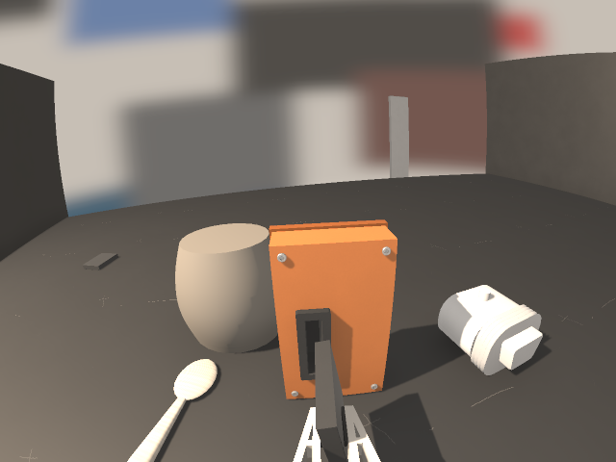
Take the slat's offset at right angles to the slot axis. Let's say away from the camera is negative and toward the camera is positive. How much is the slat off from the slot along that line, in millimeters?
+1.5 mm
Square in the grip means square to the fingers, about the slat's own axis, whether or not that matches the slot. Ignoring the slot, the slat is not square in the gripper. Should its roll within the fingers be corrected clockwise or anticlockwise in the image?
Clockwise
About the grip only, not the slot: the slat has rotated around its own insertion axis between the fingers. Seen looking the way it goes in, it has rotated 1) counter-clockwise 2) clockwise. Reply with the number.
1
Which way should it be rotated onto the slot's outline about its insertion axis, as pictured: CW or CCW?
CW
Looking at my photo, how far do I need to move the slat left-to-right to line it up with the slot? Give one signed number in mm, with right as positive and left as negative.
-6.0 mm
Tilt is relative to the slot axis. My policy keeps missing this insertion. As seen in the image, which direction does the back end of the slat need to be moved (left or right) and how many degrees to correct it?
Right, 2.9 degrees
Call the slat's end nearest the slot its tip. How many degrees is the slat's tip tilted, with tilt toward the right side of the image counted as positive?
2.9°
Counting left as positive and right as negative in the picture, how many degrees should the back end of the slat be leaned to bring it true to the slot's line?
-2.9°
